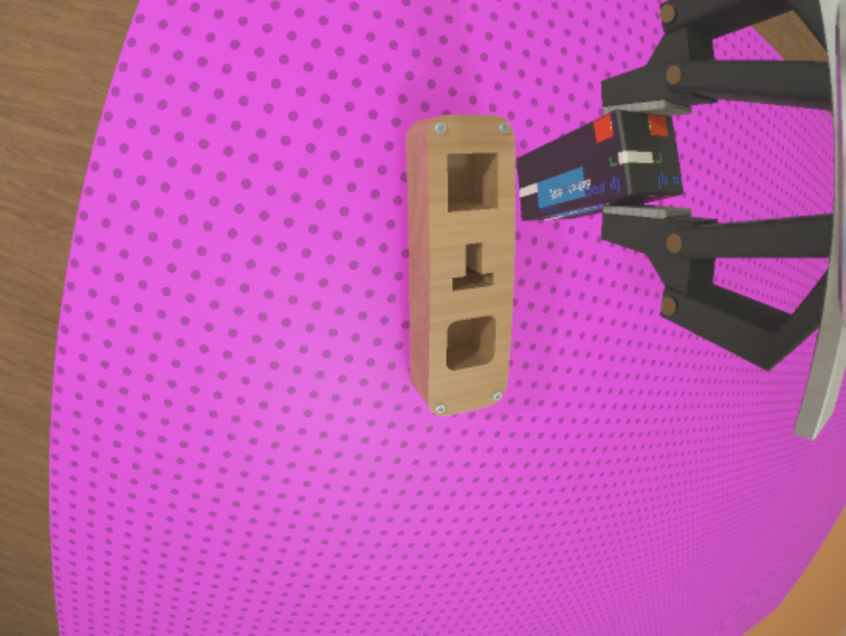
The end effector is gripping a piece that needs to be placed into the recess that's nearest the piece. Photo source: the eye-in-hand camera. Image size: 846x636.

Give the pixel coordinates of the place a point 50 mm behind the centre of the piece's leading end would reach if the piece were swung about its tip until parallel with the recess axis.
(645, 204)
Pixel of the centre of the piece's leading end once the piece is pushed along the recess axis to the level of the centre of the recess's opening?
(499, 182)
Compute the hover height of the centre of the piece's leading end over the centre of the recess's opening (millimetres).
33.4 mm
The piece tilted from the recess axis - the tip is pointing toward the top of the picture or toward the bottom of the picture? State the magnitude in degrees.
Down, 14 deg
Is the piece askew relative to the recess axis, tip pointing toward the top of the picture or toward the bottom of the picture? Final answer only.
Down
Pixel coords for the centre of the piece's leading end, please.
(544, 189)
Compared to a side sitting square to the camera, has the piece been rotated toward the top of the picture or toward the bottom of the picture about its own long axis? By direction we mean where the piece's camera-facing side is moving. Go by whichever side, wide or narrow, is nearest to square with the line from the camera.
Up
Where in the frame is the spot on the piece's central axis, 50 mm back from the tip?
(638, 157)
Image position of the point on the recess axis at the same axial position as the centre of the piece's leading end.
(516, 188)
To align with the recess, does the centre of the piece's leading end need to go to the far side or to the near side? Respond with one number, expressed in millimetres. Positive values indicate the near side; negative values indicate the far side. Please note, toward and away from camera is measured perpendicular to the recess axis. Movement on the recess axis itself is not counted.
12.0
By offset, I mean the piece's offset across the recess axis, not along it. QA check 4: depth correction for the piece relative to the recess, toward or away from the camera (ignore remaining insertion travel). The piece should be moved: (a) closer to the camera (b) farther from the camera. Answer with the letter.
a
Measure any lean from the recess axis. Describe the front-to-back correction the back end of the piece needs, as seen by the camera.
Leaning away from the camera
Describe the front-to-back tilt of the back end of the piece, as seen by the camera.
Leaning toward the camera
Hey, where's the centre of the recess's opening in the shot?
(473, 181)
